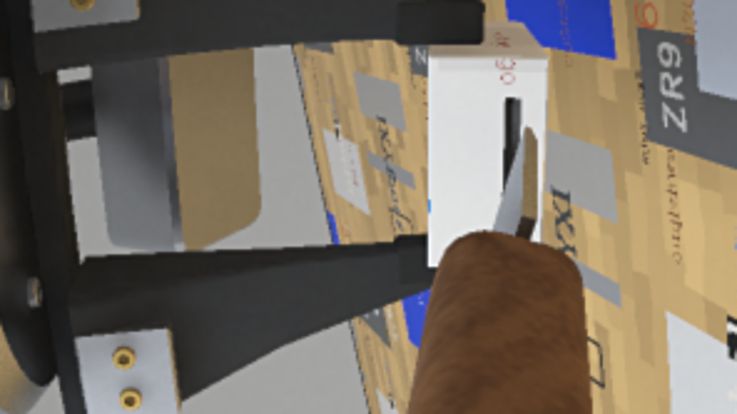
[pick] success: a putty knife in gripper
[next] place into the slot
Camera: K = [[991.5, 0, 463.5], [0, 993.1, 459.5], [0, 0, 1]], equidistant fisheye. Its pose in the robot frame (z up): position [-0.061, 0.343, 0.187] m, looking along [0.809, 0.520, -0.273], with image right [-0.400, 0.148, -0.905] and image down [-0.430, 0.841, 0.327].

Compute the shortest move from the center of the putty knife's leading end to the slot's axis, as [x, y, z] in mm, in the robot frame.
[-0.6, 4.7, -1.5]
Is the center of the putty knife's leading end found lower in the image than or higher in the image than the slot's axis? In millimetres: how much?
Higher, 4 mm
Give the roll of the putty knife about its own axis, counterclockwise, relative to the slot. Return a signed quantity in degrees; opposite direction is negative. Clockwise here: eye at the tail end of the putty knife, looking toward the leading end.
-14
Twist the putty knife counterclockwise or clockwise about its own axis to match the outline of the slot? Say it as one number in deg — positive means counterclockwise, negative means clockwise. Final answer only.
14
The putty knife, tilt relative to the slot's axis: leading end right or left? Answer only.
Right
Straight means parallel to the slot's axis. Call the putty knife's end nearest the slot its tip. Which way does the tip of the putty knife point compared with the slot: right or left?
Right
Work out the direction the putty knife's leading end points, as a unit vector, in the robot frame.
[0.87, -0.11, -0.47]
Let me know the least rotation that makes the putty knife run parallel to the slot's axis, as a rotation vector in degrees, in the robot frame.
[2, -6, 6]
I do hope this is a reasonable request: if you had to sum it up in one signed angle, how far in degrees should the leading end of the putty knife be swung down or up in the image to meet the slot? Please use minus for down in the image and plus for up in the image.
-7°
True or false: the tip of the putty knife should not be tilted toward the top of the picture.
True
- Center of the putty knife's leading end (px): (512, 175)
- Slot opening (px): (511, 152)
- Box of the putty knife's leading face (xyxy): [494, 125, 531, 223]
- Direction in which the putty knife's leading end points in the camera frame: [0.06, -0.62, 0.78]
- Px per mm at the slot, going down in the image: 6.0
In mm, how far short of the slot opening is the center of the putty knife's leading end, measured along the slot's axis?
Hard to tell when looking along the axis: probably 26 to 44 mm. A side view would settle it.
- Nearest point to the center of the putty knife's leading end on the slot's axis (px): (528, 207)
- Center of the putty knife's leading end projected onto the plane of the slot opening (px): (498, 125)
